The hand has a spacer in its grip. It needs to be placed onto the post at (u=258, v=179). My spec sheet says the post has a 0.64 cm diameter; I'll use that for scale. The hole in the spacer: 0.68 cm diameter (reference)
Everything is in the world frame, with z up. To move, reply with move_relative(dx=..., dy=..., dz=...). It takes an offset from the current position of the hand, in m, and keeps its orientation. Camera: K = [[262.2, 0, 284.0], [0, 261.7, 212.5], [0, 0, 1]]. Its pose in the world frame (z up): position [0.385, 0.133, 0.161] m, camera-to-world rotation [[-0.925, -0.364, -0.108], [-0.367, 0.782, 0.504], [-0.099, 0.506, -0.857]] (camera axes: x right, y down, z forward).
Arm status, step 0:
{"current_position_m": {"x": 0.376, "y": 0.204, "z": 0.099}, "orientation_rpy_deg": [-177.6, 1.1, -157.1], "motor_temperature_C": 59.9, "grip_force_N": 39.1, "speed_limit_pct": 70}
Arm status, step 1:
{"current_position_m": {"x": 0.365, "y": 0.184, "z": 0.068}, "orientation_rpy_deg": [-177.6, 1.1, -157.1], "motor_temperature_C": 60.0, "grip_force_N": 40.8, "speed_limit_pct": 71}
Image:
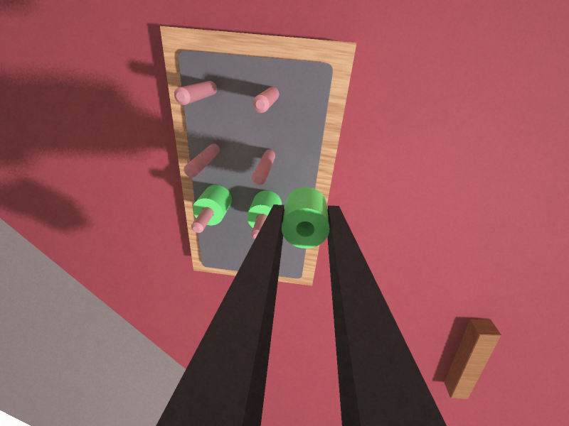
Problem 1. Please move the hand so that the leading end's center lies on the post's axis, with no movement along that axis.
move_relative(dx=0.023, dy=0.000, dz=0.000)

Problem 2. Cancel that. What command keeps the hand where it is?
move_relative(dx=0.000, dy=0.000, dz=0.000)
